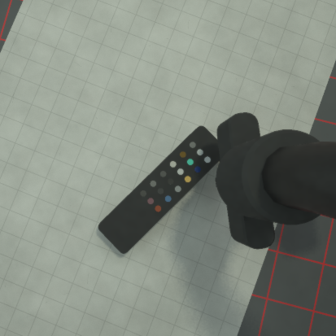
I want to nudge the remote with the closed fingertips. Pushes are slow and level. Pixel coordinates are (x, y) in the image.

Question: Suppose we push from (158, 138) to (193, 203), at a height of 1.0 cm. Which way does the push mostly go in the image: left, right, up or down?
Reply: down

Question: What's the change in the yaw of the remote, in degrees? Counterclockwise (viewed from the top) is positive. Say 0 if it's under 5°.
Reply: -41
